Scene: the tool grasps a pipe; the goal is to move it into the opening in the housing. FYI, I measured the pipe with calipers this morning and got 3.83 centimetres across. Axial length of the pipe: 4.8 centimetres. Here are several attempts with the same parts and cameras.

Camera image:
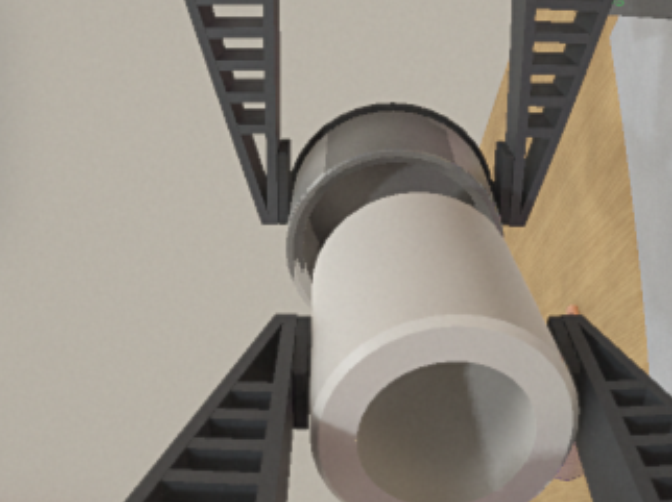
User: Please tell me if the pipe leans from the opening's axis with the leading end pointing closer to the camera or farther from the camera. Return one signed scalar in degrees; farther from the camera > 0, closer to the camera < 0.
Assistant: 3
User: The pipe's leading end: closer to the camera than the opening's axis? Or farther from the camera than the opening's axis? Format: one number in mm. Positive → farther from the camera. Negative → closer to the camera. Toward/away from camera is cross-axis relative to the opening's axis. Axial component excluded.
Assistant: -2
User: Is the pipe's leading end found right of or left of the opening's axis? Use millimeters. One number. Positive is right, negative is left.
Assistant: 3
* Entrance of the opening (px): (395, 252)

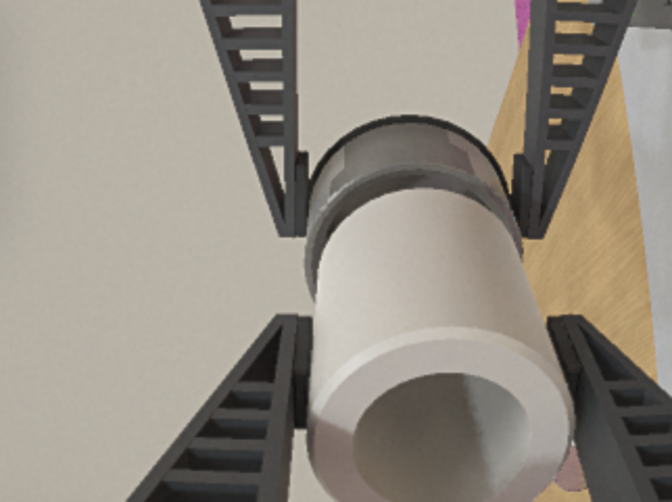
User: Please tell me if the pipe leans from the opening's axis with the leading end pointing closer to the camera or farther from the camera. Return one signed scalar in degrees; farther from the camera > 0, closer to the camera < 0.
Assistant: 0
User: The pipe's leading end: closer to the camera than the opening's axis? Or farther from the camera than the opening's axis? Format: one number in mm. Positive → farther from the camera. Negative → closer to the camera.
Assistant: -5
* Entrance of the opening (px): (414, 265)

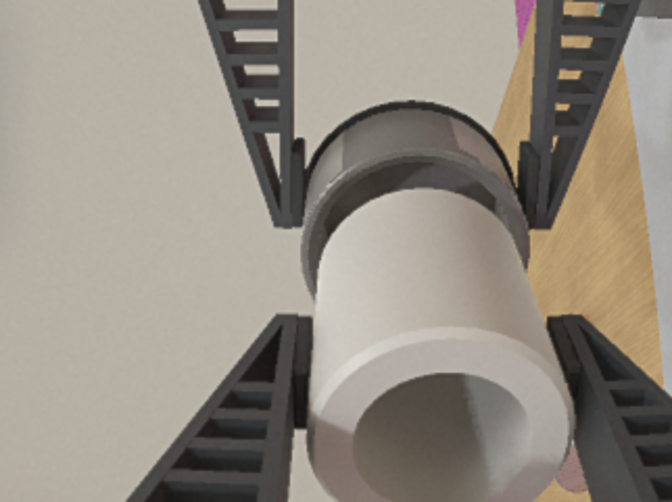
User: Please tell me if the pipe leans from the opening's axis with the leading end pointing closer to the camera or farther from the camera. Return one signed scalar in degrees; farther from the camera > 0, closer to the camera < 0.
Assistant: 0
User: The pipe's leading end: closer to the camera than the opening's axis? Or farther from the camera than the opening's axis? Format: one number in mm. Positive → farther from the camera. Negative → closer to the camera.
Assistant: 0
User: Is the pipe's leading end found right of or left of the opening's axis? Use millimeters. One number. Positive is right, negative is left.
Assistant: 0
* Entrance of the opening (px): (416, 257)

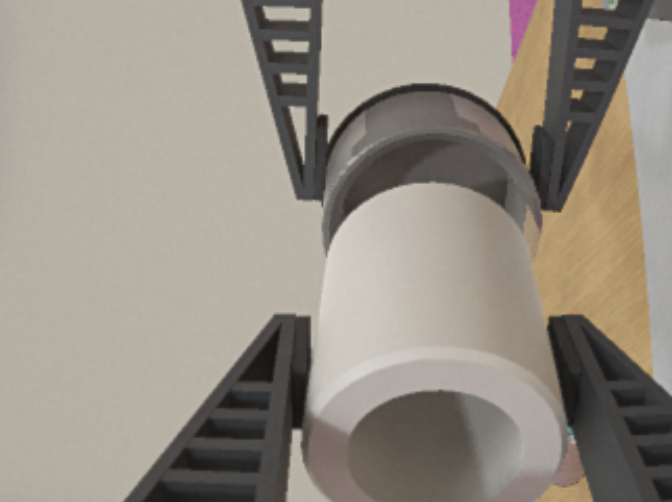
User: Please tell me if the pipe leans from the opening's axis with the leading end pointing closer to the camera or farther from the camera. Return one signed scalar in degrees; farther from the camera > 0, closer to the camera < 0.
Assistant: -4
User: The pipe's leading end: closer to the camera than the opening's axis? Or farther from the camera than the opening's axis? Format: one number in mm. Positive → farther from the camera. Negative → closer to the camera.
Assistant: -1
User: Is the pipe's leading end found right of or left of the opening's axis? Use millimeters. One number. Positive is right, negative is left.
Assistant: -2
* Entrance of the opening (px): (433, 231)
